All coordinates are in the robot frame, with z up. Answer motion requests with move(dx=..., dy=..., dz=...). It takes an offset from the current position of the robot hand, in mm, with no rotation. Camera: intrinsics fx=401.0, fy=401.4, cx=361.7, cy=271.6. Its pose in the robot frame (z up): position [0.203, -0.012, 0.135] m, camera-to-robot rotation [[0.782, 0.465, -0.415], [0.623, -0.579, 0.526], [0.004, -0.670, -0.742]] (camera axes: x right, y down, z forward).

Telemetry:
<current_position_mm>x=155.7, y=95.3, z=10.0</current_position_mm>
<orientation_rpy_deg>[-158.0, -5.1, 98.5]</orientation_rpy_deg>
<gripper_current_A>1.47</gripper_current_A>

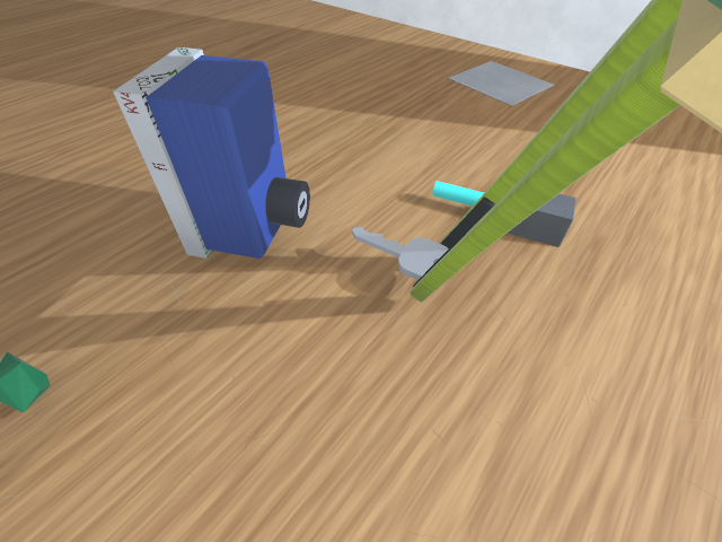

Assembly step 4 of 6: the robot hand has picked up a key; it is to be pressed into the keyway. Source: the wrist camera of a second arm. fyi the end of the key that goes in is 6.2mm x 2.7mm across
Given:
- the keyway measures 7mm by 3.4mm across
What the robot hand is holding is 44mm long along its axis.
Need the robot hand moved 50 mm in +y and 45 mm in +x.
move(dx=45.0, dy=50.0, dz=0.0)
